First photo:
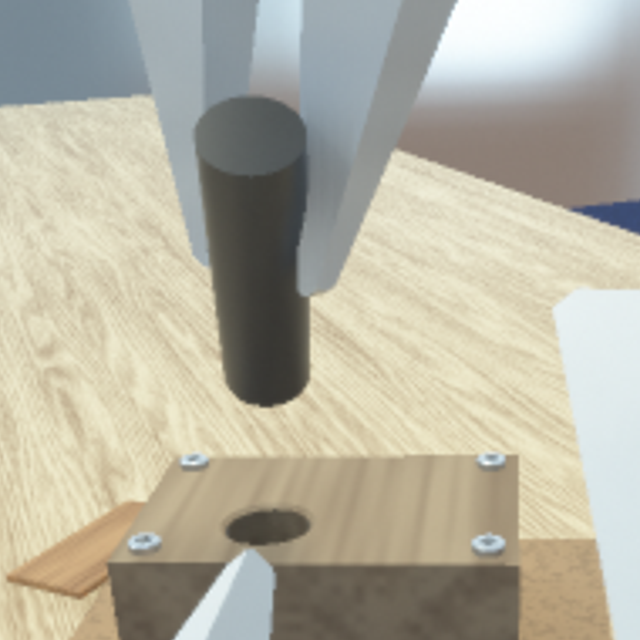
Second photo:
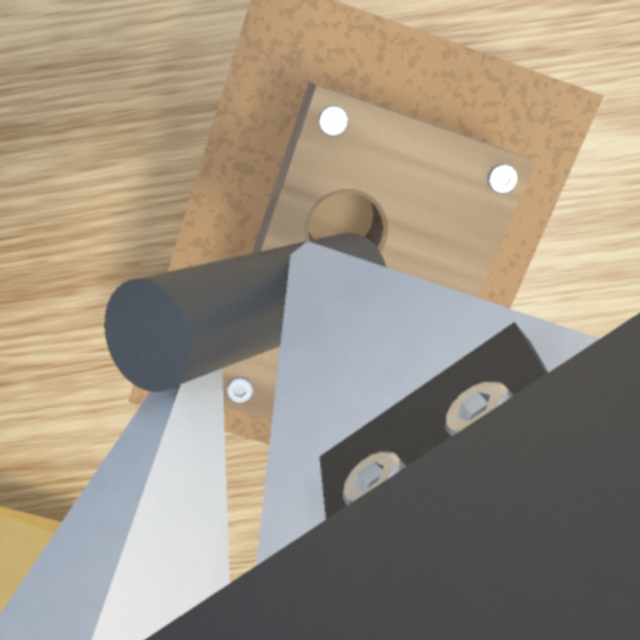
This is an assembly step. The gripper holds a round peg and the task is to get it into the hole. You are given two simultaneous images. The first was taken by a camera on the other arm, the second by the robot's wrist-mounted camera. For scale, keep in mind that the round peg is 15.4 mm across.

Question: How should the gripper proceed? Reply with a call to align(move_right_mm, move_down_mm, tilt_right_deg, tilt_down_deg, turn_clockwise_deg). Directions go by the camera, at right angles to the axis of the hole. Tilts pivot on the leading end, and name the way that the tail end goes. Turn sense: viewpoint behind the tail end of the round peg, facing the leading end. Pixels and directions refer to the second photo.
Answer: align(2.2, -2.2, 35, 3, 0)
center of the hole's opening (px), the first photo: [267, 523]
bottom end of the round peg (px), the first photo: [267, 371]
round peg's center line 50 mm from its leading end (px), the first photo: [252, 159]
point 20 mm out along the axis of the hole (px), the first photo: [258, 424]
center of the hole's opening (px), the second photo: [346, 230]
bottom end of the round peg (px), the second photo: [349, 275]
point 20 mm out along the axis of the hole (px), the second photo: [355, 250]
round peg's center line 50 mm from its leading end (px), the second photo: [167, 329]
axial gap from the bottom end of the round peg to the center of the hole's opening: 31 mm
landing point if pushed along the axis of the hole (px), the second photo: [335, 240]
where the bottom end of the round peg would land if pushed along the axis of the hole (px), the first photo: [281, 526]
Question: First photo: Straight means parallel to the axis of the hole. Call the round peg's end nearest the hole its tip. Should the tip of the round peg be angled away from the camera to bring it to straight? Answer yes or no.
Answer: no
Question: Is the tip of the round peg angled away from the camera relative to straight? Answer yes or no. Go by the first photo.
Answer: yes
